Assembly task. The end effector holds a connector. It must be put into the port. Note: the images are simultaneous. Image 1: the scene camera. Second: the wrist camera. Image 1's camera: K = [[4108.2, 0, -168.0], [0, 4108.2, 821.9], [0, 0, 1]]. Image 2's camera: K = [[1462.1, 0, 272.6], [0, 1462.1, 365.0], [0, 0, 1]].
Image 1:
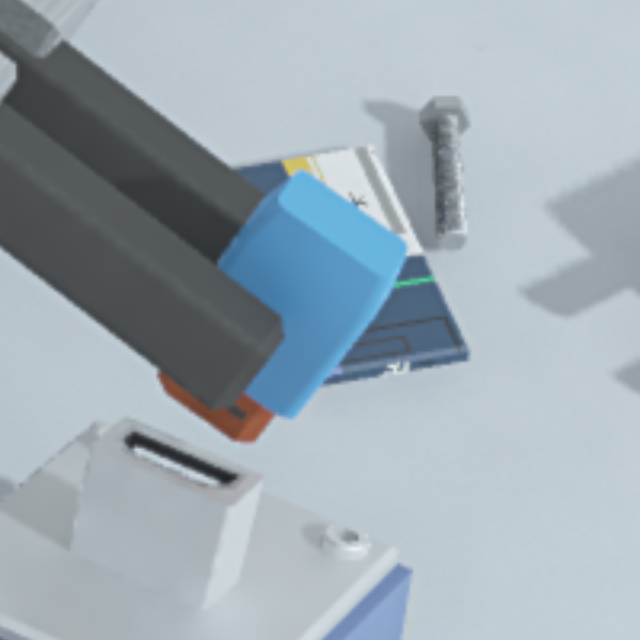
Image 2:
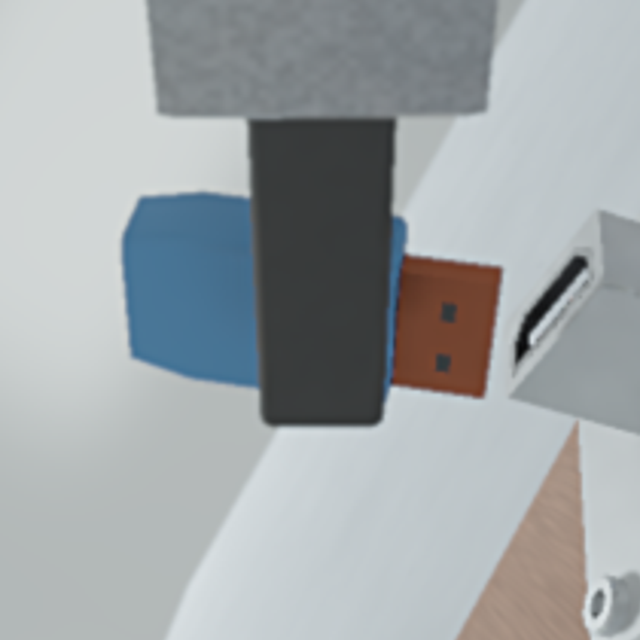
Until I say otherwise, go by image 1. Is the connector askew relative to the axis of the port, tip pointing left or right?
Left

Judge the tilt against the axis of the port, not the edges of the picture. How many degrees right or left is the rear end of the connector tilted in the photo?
17.4° right.

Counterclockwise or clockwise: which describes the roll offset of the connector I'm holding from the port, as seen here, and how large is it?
Counterclockwise, 8.0°.

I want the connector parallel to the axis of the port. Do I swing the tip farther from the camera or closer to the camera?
Closer

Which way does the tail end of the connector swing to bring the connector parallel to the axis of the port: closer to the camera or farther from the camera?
Farther

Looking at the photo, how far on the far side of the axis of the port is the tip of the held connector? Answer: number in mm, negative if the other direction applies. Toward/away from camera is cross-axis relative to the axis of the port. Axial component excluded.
4.0
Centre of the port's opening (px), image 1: (177, 461)
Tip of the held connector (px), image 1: (205, 408)
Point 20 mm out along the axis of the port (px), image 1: (212, 313)
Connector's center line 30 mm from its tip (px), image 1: (327, 246)
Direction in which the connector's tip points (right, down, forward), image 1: [-0.38, 0.53, 0.76]
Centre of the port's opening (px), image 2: (550, 305)
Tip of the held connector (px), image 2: (495, 328)
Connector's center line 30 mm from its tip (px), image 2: (176, 284)
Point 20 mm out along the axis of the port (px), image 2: (351, 246)
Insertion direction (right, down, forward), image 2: [0.94, 0.26, 0.22]
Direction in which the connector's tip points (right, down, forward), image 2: [0.98, 0.14, -0.15]
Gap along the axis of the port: 5.5 mm
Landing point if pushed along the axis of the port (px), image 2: (549, 344)
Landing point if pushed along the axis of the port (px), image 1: (196, 447)

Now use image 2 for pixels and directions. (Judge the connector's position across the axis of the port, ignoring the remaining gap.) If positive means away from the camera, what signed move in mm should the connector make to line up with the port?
+2.7 mm
